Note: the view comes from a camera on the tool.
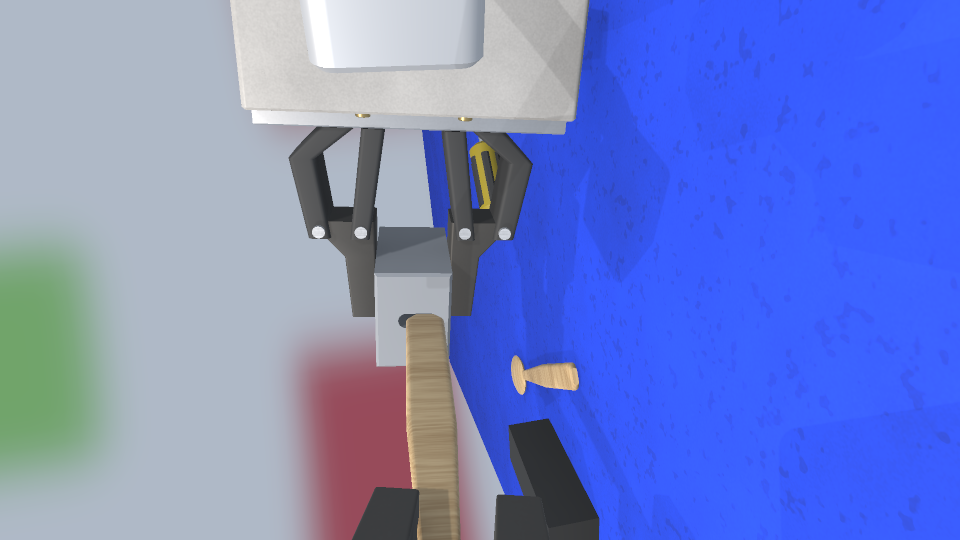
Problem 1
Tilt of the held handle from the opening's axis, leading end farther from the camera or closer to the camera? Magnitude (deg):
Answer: farther, 1°
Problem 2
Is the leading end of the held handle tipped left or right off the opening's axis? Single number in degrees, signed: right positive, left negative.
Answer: 0
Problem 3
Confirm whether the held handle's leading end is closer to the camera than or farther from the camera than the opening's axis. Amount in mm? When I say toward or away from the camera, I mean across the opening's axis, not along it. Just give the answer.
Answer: closer, 5.8 mm
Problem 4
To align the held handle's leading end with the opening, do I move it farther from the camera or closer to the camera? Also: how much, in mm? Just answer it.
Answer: farther, 5.8 mm
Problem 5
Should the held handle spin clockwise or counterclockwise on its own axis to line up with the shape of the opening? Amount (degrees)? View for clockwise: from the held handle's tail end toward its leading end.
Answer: 0°
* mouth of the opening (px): x=418, y=320
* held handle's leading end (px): x=424, y=317
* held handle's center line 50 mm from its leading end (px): x=430, y=402
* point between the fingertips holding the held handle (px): x=456, y=527
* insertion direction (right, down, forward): [-0.12, -0.42, 0.90]
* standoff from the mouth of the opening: 7.7 mm
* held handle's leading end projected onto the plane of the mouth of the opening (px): x=424, y=306
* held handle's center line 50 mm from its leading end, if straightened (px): x=430, y=405
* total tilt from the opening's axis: 1°
